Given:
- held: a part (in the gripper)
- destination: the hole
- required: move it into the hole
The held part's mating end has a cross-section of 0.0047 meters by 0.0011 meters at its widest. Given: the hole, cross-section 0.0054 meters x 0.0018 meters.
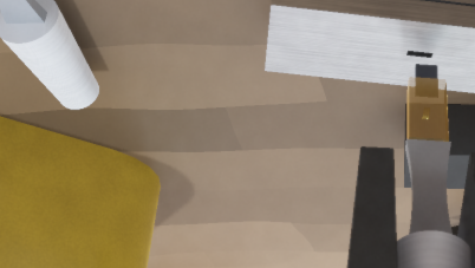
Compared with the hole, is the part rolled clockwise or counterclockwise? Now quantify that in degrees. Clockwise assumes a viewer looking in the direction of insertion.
6 degrees counterclockwise
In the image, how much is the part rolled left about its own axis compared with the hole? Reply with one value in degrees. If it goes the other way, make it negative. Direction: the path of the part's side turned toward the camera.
6
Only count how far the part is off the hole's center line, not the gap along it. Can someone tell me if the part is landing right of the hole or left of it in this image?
It's landing right of it.
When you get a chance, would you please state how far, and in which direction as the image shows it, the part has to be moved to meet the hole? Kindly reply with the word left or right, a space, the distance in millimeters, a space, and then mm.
left 1 mm
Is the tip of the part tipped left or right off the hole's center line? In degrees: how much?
1 degree left
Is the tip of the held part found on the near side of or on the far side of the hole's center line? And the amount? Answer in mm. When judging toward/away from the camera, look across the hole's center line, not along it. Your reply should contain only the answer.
0 mm
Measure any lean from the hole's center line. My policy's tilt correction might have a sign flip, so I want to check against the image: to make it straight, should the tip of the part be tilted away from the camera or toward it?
The tip should be tilted toward the camera.
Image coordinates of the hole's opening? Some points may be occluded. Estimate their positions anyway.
(419, 54)
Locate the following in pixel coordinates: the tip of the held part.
(426, 66)
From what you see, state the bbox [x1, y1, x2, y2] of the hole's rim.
[406, 50, 432, 57]
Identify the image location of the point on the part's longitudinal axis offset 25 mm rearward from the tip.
(428, 150)
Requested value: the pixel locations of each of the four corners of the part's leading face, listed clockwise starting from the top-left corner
(415, 63), (437, 65), (436, 69), (414, 67)
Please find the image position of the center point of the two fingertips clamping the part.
(426, 197)
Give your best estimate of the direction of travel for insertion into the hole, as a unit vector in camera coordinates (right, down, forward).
[0.03, -0.86, 0.51]
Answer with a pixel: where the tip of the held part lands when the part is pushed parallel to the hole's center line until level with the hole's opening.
(426, 54)
